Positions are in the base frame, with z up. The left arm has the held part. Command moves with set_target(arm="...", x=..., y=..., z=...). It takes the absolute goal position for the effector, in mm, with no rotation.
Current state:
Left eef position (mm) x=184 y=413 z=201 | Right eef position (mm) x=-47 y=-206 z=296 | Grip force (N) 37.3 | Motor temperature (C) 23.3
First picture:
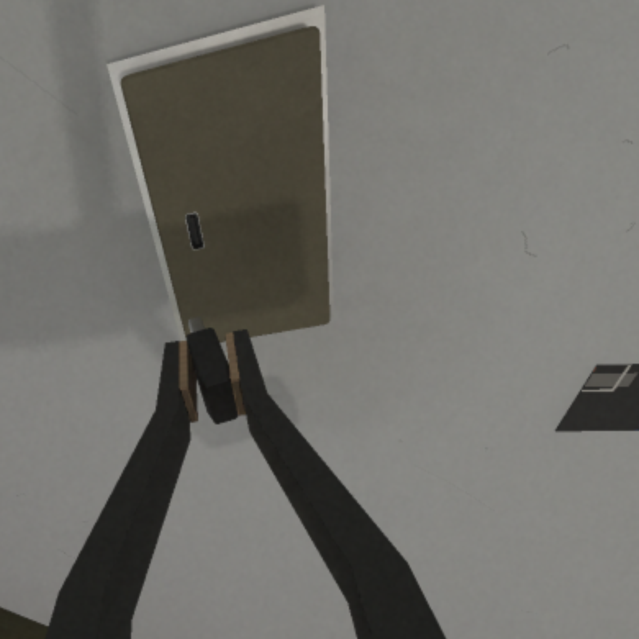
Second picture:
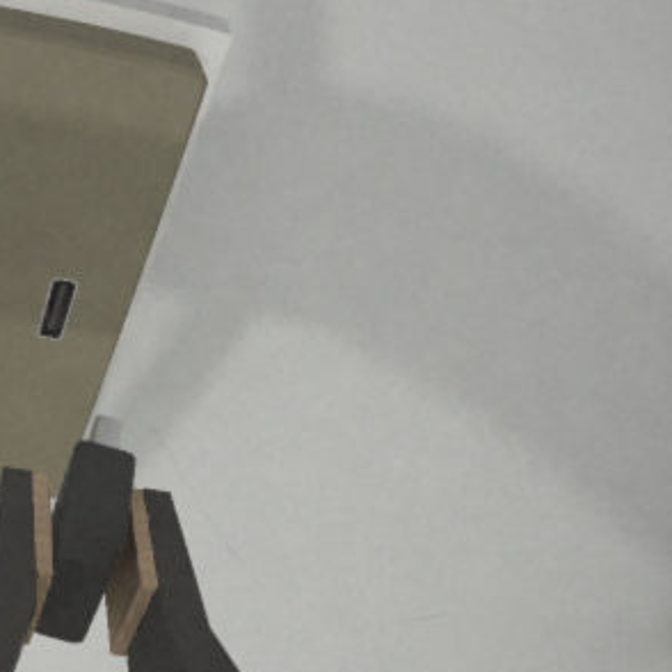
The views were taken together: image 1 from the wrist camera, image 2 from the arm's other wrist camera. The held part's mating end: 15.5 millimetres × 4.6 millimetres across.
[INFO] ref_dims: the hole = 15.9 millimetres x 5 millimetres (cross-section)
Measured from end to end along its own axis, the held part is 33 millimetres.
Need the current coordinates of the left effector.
x=184 y=413 z=201
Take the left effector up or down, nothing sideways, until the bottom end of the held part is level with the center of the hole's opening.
set_target(arm="left", x=184, y=413, z=143)
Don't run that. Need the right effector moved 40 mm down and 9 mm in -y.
set_target(arm="right", x=-47, y=-215, z=256)
